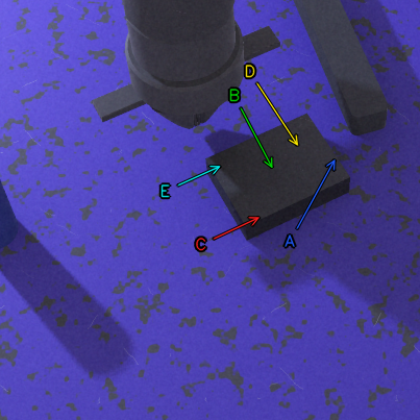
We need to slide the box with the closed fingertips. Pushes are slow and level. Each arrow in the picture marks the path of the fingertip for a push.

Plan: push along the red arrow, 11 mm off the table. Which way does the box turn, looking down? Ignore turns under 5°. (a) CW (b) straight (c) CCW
c
